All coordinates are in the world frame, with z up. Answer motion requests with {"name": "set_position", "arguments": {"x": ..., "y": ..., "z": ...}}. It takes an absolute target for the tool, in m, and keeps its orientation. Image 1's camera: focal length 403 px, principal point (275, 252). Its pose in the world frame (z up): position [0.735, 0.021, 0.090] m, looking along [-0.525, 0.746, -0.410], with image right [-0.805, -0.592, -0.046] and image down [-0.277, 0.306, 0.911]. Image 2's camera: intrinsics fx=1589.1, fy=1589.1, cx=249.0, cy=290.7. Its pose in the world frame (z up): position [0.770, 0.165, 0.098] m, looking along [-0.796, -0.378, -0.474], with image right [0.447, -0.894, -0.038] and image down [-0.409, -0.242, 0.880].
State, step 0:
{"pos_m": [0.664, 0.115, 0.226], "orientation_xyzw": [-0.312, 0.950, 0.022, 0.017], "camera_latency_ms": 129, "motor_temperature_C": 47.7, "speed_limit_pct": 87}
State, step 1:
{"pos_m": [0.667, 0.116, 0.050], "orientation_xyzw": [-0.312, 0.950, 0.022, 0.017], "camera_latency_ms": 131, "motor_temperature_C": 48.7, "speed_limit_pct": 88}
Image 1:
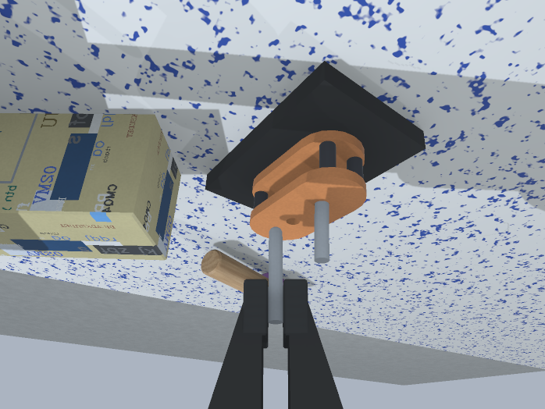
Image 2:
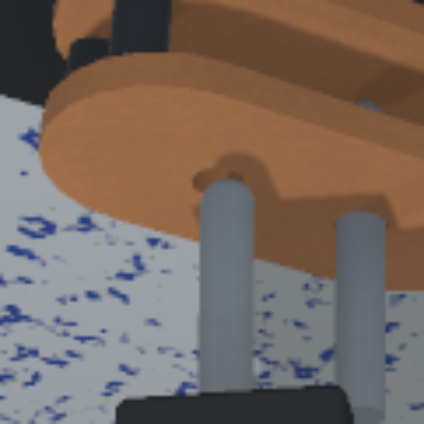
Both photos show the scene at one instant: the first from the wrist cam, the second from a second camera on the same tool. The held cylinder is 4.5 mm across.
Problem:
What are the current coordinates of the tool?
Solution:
[0.667, 0.116, 0.050]
